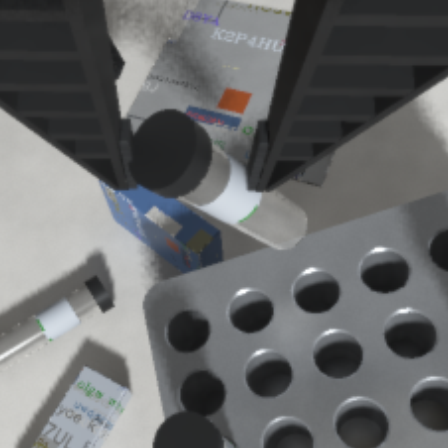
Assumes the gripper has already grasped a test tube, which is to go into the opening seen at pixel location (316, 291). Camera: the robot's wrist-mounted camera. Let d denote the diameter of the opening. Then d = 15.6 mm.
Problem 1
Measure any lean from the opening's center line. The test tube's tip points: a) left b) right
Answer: b
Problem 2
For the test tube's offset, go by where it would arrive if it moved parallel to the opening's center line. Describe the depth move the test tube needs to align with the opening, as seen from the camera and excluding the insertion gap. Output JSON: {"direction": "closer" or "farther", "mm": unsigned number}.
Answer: {"direction": "closer", "mm": 13}
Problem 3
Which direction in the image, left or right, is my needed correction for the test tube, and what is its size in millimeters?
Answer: Right, 5 mm
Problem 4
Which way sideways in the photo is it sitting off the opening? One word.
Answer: left
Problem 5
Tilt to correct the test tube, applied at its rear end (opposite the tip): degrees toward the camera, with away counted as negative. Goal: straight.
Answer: -9°
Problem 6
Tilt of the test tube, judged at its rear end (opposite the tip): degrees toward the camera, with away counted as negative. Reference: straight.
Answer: 9°
